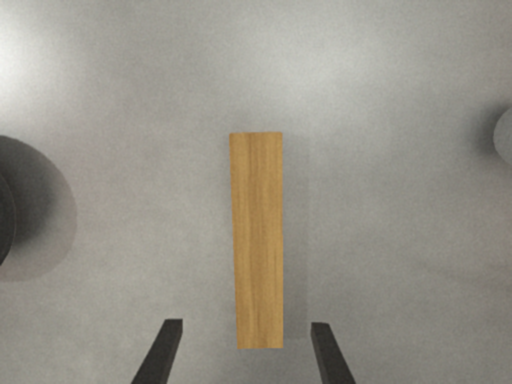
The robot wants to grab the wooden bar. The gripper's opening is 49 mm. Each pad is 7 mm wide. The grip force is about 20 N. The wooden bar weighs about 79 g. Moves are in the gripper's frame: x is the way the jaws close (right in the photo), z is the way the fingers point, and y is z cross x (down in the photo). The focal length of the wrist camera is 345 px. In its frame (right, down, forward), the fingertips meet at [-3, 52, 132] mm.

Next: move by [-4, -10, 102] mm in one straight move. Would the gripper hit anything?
No
